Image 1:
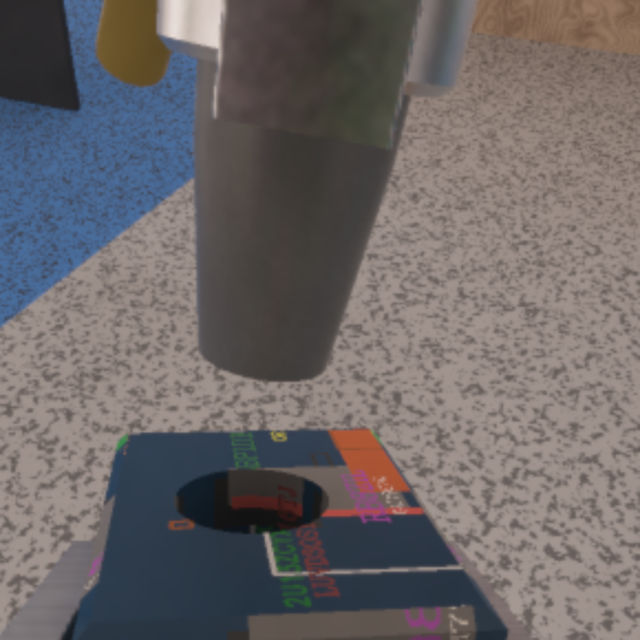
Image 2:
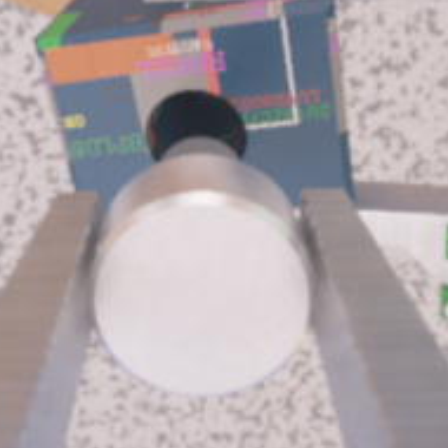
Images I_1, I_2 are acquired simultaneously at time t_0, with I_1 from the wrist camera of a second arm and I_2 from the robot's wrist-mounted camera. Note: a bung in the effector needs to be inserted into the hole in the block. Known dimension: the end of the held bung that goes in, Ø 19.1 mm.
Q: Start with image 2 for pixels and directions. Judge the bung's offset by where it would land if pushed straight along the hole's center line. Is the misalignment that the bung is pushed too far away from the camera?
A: No
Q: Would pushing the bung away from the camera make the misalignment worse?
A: No
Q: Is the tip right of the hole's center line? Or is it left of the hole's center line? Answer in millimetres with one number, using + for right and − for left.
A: 3
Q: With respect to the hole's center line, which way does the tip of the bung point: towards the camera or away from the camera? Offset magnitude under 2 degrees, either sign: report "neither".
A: Away
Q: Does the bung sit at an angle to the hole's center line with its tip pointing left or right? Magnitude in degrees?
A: Left, 5 degrees
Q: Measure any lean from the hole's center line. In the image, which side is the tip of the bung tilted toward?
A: Left
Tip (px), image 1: (262,354)
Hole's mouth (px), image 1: (251,498)
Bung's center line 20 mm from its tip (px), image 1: (293,154)
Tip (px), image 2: (200,178)
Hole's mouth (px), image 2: (195,137)
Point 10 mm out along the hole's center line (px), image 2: (188,161)
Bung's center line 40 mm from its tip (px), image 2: (201,294)
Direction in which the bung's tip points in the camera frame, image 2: [0.01, -0.32, 0.95]
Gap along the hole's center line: 19 mm
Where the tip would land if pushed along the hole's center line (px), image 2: (212,131)
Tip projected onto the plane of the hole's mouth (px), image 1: (261,509)
